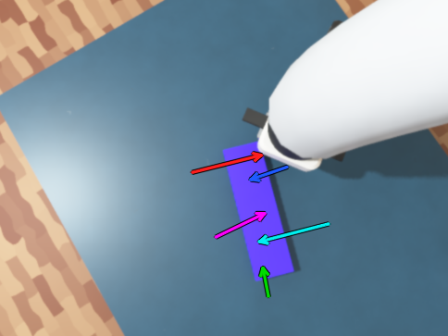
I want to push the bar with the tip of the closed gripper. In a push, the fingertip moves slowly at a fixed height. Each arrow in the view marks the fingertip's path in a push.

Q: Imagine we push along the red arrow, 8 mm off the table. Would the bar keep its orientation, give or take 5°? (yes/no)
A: no
